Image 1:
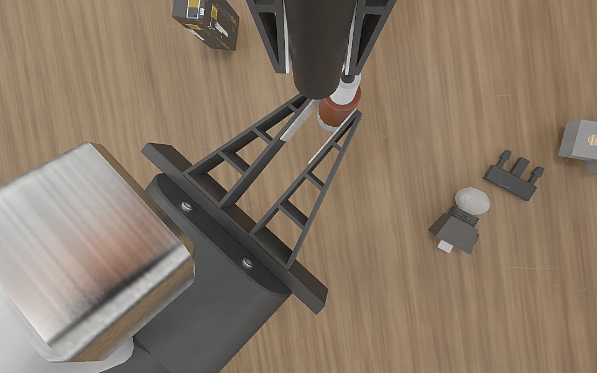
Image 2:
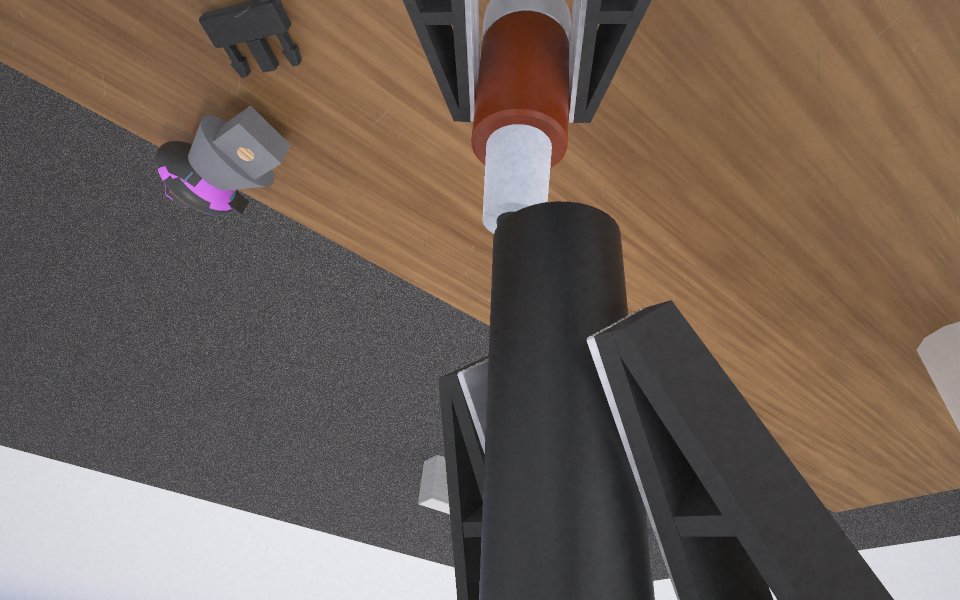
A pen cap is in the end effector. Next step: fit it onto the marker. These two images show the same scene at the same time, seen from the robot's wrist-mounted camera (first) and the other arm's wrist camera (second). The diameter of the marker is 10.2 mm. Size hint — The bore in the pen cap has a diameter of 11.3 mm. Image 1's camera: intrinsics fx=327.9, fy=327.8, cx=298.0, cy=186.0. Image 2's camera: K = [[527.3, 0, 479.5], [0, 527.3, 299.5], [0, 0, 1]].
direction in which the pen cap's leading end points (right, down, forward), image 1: [0.04, 0.11, 0.99]
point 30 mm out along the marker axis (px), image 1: (375, 1)
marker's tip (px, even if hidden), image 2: (510, 277)
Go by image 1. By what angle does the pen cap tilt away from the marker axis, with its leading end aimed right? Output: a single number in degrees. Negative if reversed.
+2.9
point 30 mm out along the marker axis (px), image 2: (495, 509)
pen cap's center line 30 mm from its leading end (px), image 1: (319, 19)
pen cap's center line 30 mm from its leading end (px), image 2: (562, 512)
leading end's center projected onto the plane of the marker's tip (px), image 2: (555, 234)
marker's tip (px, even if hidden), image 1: (352, 64)
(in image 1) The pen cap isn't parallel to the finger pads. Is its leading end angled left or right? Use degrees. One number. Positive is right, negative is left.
0.0
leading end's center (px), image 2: (555, 238)
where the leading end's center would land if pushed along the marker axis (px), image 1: (316, 78)
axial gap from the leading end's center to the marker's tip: 0.5 mm
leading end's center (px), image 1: (316, 77)
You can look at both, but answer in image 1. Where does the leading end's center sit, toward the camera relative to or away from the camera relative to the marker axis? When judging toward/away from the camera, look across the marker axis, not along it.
toward
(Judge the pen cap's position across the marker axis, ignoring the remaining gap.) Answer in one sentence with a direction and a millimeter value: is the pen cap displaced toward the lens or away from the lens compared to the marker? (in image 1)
It is displaced 7.7 mm toward the lens.
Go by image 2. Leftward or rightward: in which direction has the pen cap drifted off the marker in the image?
Rightward
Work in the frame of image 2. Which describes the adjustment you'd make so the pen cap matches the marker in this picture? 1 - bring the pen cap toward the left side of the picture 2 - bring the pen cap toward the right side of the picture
1
